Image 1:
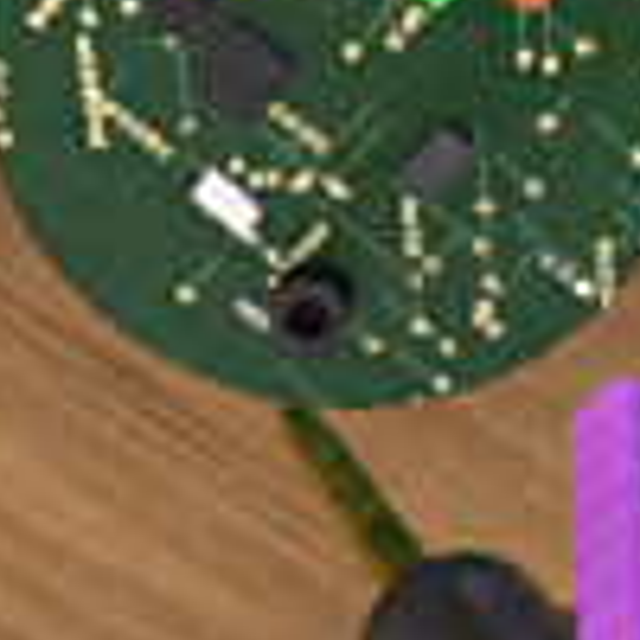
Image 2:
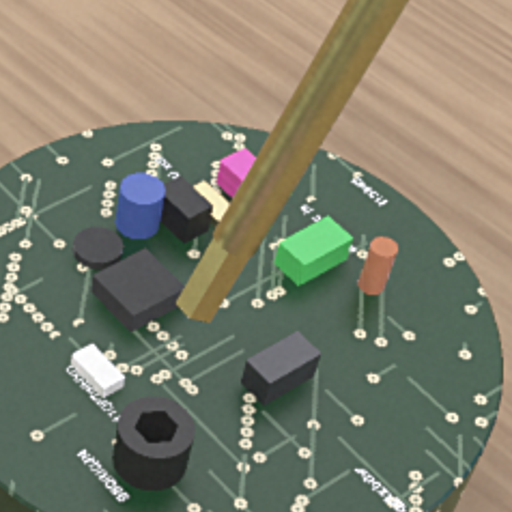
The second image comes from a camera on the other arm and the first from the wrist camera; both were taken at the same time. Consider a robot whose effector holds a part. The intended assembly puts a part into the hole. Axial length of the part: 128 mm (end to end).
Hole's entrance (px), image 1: (307, 319)
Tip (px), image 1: (296, 423)
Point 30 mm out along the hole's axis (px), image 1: (273, 433)
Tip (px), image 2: (194, 309)
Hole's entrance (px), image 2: (156, 426)
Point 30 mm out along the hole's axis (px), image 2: (189, 262)
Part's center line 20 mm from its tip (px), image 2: (277, 169)
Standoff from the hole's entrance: 24.4 mm
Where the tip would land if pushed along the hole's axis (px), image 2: (167, 439)
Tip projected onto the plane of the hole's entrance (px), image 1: (322, 332)

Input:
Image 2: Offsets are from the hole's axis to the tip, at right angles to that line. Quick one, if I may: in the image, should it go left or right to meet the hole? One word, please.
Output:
left

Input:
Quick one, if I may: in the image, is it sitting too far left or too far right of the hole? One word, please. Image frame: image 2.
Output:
right

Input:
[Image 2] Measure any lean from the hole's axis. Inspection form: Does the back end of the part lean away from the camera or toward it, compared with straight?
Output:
The back end leans 13° away from the camera.

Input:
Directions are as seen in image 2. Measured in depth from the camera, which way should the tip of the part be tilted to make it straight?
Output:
Away from the camera

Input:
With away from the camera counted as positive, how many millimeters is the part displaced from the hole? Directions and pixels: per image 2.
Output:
-1.6 mm

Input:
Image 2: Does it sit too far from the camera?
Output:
No.

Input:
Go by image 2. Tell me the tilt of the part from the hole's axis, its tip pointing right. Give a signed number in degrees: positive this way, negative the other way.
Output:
-16

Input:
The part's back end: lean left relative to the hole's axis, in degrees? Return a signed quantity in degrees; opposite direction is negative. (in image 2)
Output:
-16
